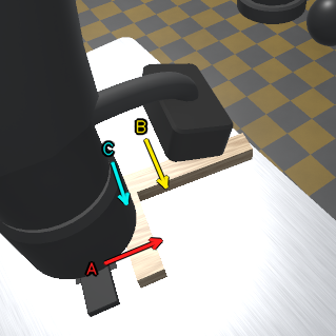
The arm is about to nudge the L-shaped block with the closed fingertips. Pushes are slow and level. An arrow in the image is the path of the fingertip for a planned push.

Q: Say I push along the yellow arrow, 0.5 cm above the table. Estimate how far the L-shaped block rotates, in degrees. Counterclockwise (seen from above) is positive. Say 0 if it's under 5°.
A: 0
